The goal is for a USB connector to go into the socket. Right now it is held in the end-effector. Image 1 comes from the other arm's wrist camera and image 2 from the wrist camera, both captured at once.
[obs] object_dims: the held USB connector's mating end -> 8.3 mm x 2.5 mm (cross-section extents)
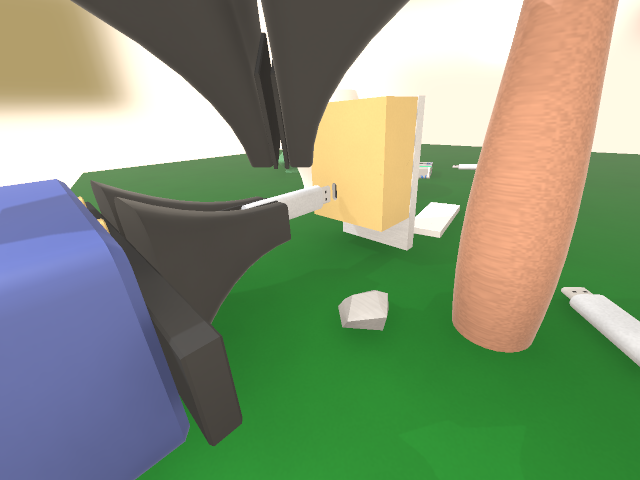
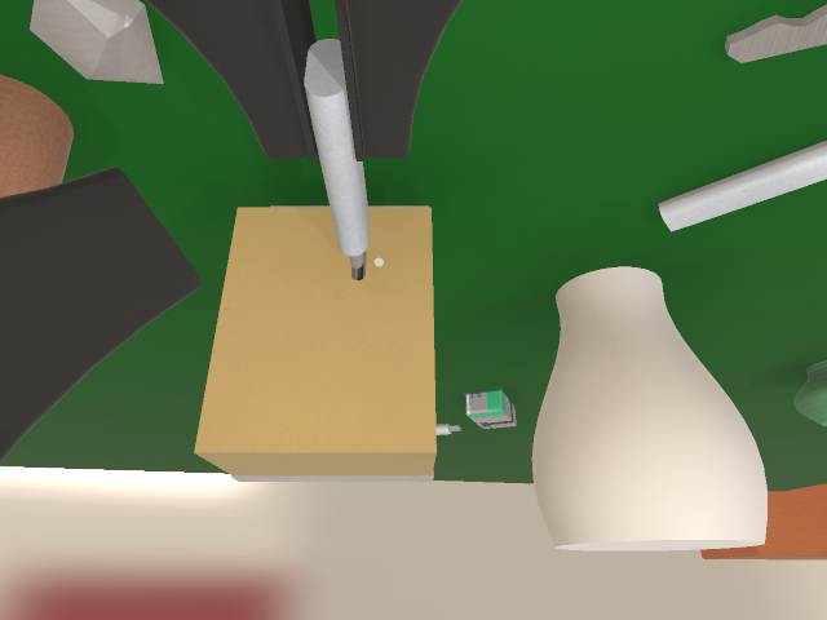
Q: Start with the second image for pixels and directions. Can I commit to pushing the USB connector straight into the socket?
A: Yes. It's lined up and straight, so slide it straight in.
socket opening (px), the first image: (334, 191)
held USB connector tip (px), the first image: (328, 193)
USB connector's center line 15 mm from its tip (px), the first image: (306, 200)
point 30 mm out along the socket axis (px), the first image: (288, 206)
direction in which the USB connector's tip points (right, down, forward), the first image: [0.71, -0.32, 0.63]
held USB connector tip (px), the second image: (357, 252)
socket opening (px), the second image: (359, 262)
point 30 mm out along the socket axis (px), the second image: (343, 170)
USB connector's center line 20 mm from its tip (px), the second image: (347, 191)
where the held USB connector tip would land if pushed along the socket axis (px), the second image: (359, 262)
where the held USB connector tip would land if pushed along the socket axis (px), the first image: (334, 192)
